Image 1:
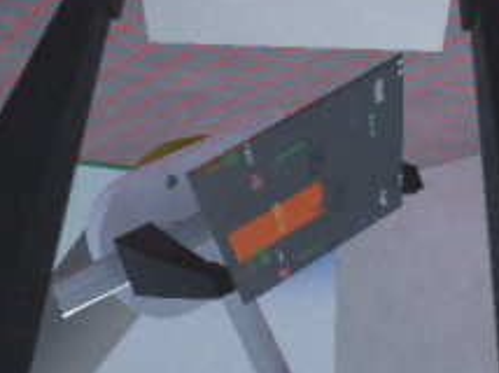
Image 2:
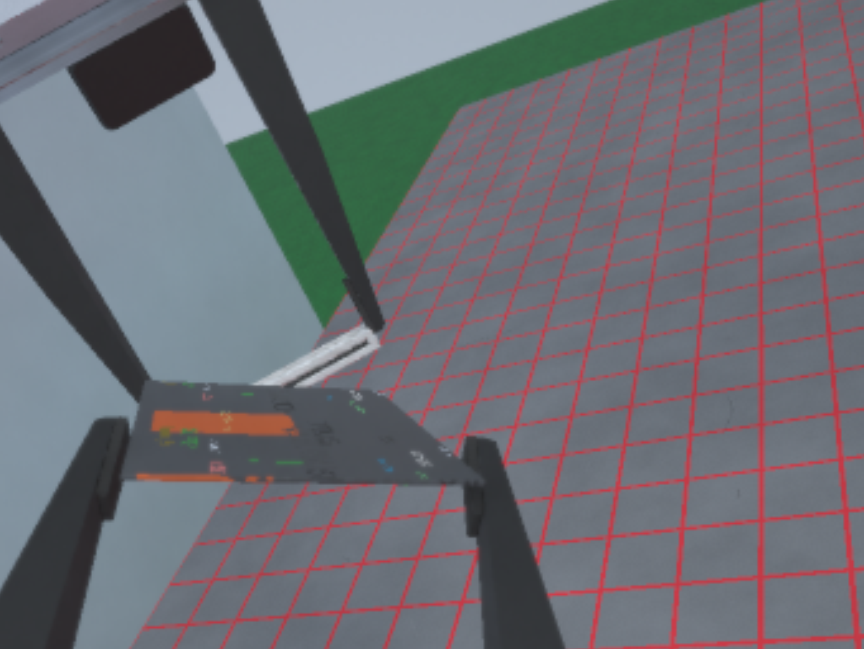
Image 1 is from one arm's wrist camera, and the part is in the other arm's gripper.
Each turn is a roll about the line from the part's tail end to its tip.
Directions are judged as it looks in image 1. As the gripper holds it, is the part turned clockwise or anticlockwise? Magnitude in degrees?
Anticlockwise, 0.4 degrees
